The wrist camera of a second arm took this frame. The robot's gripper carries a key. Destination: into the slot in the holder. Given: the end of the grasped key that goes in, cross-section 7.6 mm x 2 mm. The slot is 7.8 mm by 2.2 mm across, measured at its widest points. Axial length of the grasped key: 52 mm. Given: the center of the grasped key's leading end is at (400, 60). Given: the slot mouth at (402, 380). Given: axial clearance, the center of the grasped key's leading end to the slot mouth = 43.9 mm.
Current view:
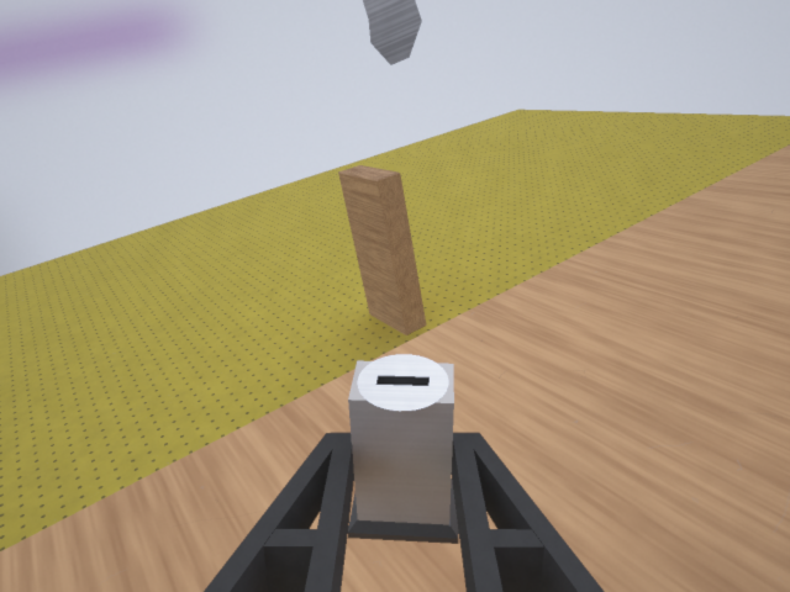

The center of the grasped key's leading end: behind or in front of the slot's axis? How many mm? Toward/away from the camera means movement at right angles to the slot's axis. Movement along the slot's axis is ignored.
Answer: 3 mm behind

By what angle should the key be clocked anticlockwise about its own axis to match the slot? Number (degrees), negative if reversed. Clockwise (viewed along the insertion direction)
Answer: -3.5

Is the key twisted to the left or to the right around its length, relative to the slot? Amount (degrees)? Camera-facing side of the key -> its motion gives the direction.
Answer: 3.5° right

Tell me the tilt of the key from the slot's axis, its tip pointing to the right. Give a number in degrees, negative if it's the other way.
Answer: 20.3

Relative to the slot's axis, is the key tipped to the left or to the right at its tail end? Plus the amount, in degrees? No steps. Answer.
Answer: 20.3° left
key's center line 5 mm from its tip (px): (383, 15)
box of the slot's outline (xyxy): [376, 375, 429, 386]
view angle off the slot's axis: 52.2°
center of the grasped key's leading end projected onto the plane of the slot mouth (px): (404, 367)
